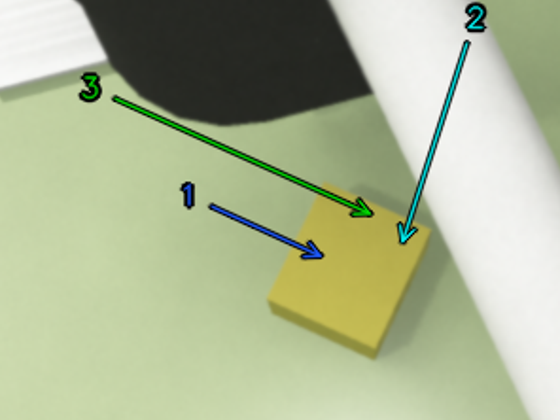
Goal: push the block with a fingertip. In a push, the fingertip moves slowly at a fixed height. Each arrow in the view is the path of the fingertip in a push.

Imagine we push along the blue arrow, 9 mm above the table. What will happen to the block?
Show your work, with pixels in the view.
The push goes from (211, 206) to (320, 255).
In the view, it goes mostly right.
The center of mass is at (349, 272).
The push's line passes through the center of mass.
Pushing right, through the center of mass, slides it with almost no turn.
Answer: It slides along with almost no turn.
